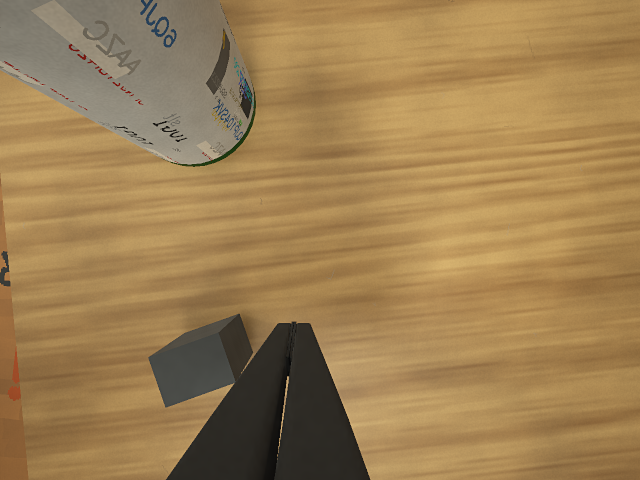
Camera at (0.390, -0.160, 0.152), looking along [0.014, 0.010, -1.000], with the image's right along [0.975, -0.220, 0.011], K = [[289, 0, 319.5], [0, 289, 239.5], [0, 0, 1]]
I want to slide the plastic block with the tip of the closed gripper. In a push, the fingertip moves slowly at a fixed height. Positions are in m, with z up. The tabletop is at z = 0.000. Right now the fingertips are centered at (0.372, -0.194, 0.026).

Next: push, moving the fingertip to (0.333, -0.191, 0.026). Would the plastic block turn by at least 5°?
Yes.
